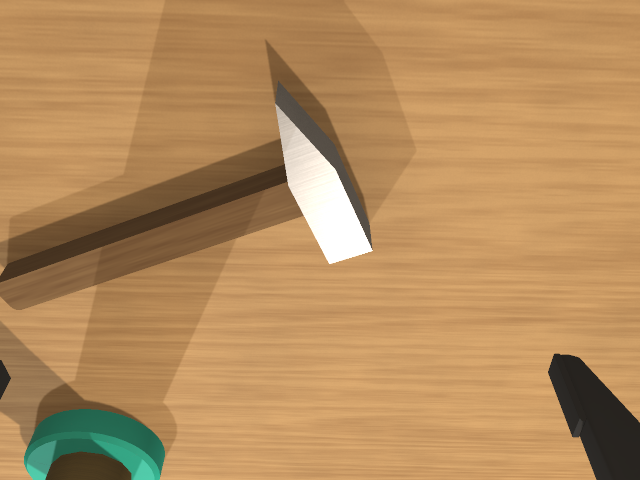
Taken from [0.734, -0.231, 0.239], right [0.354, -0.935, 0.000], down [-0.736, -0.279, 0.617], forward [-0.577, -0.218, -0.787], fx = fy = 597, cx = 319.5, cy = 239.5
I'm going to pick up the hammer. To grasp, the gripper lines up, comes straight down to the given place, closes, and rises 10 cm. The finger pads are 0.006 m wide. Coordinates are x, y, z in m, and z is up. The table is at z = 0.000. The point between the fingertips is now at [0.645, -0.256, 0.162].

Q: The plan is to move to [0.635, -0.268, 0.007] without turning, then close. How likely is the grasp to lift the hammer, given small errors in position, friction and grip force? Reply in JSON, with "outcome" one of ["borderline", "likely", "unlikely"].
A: {"outcome": "borderline"}

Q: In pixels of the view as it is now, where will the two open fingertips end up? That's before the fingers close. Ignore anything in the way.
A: [188, 98] and [446, 94]

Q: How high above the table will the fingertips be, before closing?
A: 0.007 m

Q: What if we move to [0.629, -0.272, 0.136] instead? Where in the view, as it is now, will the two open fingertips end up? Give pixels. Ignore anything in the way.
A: [110, 342] and [534, 337]

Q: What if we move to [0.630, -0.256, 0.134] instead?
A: [50, 316] and [480, 311]
